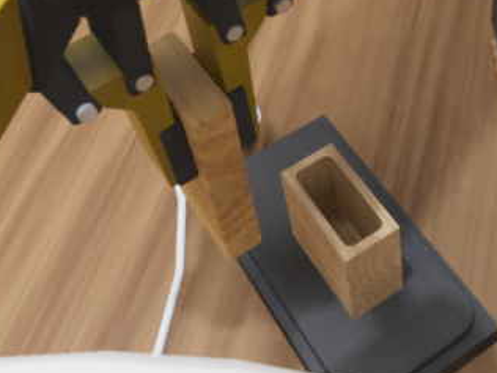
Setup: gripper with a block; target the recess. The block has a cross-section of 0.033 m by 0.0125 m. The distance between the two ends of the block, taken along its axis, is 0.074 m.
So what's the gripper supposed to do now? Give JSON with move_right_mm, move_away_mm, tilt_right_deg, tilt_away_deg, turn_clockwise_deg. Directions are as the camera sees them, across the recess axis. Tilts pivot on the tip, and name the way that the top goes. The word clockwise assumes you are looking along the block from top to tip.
{"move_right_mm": 39.4, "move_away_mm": 0.9, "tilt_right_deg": -1, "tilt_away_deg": 3, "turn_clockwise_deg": 3}
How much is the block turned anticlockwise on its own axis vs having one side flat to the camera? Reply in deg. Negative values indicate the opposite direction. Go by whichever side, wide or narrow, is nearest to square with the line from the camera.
17
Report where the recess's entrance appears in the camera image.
[337, 199]
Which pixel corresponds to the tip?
[220, 214]
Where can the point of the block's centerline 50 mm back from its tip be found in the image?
[196, 127]
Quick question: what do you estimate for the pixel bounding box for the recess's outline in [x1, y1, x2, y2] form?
[292, 153, 386, 249]
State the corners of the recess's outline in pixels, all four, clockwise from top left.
[292, 174], [328, 153], [386, 225], [348, 249]
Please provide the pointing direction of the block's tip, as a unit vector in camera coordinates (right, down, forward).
[0.05, 0.70, 0.71]
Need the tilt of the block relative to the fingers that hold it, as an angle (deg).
4 degrees
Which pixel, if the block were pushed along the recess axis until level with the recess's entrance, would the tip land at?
[225, 230]
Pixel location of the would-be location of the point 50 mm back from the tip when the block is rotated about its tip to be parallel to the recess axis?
[191, 121]
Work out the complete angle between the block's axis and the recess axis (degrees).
3 degrees
